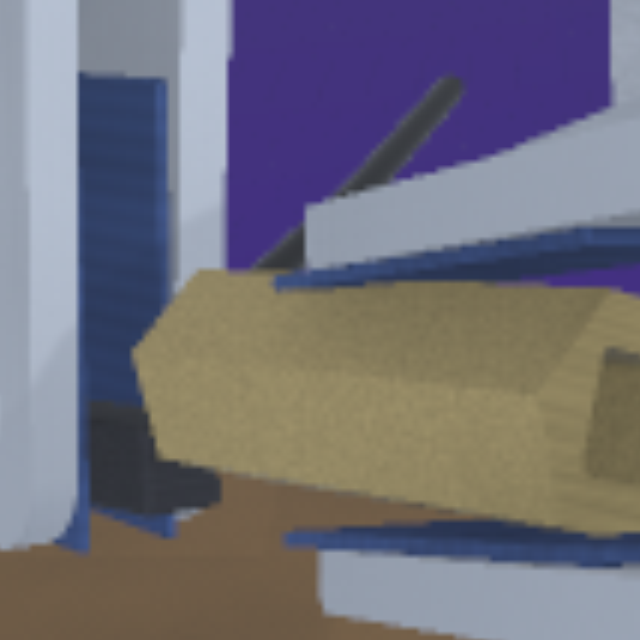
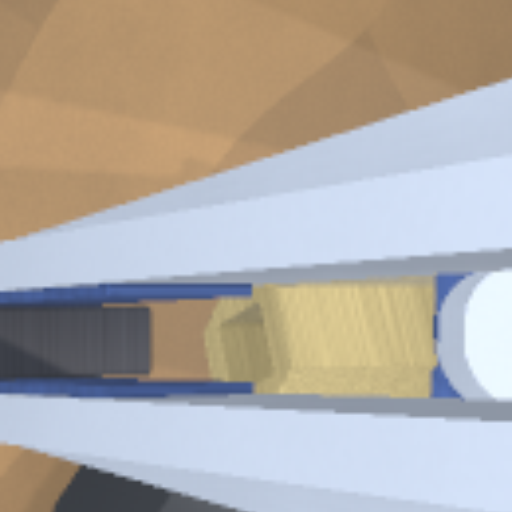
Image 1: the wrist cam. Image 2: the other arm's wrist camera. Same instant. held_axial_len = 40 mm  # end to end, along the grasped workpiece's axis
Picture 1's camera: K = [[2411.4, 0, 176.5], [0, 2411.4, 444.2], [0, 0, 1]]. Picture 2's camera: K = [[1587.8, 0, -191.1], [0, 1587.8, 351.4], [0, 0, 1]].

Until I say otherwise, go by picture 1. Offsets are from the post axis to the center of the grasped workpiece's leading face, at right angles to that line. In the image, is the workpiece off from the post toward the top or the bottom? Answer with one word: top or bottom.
top
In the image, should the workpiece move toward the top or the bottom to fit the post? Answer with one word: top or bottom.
bottom
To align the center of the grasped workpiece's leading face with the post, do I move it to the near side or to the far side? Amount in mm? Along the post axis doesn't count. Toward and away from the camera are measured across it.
2.6 mm to the far side
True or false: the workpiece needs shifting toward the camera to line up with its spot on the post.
False
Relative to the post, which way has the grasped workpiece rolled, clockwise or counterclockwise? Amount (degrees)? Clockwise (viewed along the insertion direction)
18° clockwise
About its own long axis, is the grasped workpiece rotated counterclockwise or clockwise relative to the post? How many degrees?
18° clockwise
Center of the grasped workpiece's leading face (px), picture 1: (221, 374)
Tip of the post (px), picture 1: (184, 467)
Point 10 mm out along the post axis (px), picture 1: (265, 481)
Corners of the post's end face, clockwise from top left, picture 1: (148, 433), (214, 423), (219, 499), (153, 511)
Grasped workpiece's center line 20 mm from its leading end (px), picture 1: (406, 394)
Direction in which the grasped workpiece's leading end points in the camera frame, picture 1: [-0.53, -0.09, 0.84]
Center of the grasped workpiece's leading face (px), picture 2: (245, 349)
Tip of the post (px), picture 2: (136, 340)
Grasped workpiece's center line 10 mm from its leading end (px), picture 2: (340, 347)
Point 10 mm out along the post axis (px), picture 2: (231, 339)
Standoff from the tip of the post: 6.8 mm
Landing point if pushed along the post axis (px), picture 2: (178, 350)
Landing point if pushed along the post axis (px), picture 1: (166, 367)
